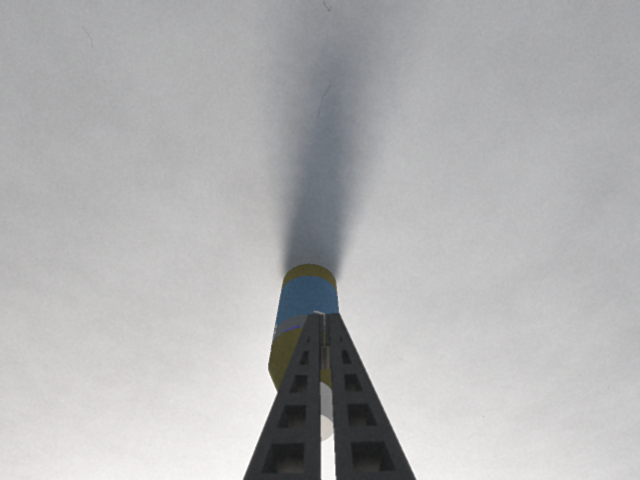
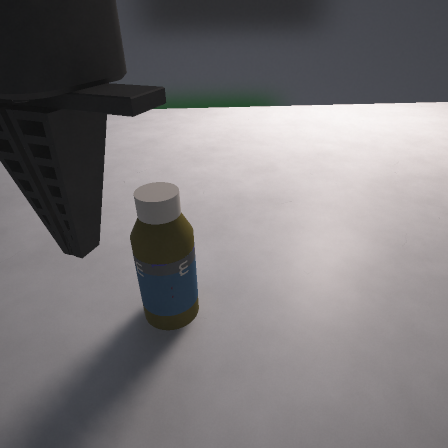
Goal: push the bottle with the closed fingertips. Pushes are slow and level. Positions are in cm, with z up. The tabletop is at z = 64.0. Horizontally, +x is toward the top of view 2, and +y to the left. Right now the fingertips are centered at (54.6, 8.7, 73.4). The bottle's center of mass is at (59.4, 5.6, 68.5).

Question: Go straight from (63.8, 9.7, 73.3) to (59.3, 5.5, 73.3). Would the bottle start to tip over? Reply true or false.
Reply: true
